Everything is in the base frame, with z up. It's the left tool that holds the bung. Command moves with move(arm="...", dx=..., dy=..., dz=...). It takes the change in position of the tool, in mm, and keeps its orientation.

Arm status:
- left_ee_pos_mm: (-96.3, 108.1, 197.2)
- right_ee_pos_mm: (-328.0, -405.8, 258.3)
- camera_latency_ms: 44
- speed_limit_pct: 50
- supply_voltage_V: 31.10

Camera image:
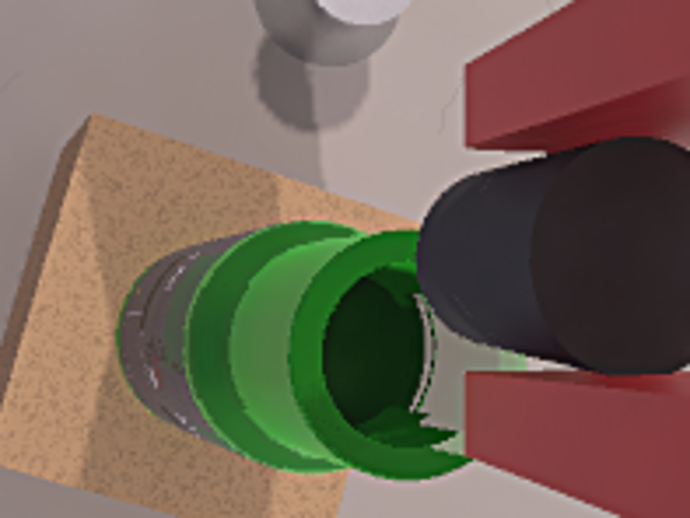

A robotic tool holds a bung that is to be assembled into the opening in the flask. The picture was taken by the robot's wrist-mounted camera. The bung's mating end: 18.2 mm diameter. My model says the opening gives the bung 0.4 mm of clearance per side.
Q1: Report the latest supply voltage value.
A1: 31.10 V
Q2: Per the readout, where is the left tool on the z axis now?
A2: 197.2
